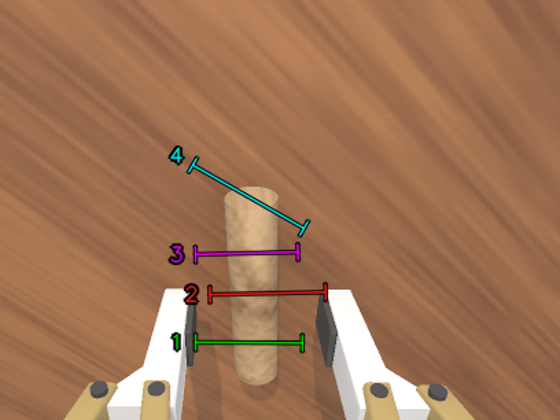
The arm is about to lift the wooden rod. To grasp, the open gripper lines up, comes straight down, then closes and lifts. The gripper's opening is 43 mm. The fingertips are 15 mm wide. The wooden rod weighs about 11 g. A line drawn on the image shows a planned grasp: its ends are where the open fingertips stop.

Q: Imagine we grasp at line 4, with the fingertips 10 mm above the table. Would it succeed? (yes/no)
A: no
